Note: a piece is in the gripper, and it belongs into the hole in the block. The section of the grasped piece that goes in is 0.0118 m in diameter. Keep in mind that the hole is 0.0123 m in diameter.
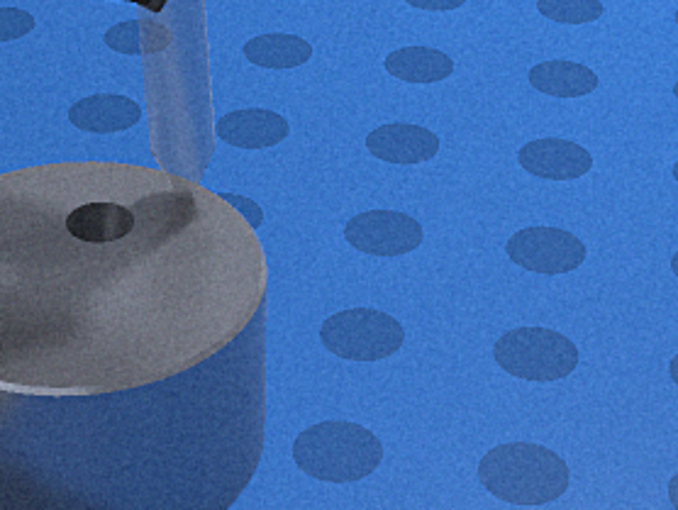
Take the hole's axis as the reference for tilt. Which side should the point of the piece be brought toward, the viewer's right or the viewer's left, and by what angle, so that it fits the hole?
The viewer's left, 3.5°

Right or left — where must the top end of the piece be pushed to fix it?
It must be pushed to the right.

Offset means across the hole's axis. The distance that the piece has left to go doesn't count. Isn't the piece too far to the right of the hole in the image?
Yes

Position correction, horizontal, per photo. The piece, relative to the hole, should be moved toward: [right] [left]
Left

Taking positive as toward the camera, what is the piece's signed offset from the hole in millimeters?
-7.2 mm

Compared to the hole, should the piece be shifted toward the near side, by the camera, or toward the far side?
Toward the near side, 7.2 mm.

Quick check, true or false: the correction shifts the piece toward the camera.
True
